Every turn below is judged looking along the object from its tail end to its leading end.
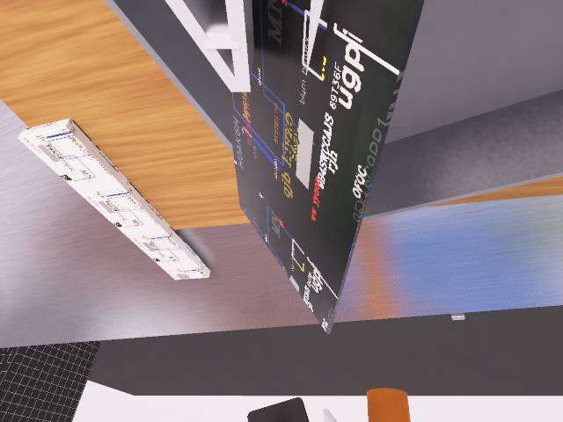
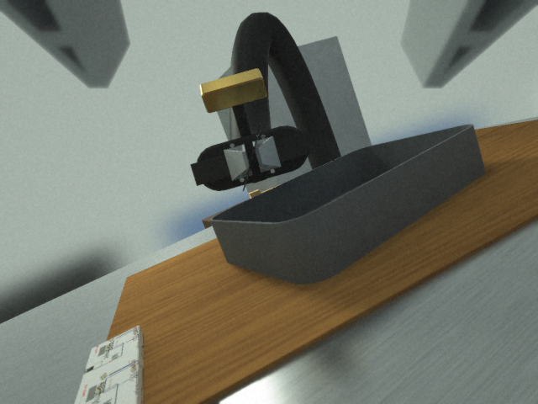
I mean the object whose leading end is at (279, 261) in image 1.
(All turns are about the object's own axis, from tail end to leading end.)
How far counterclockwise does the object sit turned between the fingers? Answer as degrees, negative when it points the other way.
30
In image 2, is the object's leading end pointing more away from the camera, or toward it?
toward
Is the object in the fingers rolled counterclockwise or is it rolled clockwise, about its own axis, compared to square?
counterclockwise
